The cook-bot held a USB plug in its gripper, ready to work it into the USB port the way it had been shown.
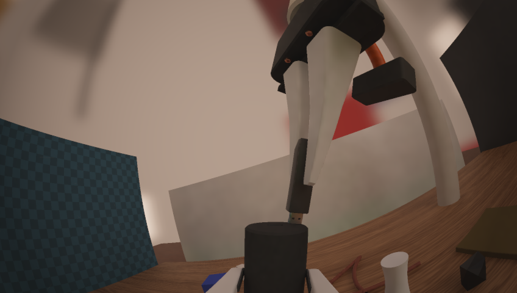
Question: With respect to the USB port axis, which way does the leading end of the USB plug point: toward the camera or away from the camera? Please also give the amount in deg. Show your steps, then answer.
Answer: If it were straight, the USB plug would be seen about 80° from end-on
It's seen about 76° from end-on
Its rear end leans 80 - 76 = 4° toward the camera, so its leading end points away from the camera
Final answer: 4° away
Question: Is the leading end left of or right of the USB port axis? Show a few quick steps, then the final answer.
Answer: Leading end at [294, 223], USB port at [275, 225]
Gap along the axis ≈ 0.6 mm
Pushed straight in, it lands at [294, 224]
Its miss has a component of 19.3 px right
Scale that way ≈ 1.78 px/mm
Offset = 19.3 / 1.78 = 10.8 mm
Final answer: Right
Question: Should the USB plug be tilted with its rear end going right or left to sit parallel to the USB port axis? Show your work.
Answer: Leading end at [294, 223]
30 mm back along its center line: [303, 171]
If it were straight, that would be at [294, 171]
The difference has a component of 7.9 px right
At about 1.75 px/mm, that's 7.9 / 1.75 = 4.5 mm
Its rear end leans asin(4.5 / 30) = 9° that way, so its leading end points left
Final answer: Left
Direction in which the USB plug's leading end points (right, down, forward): [-0.15, 0.98, -0.14]
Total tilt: 10°
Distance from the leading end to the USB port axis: 10.9 mm
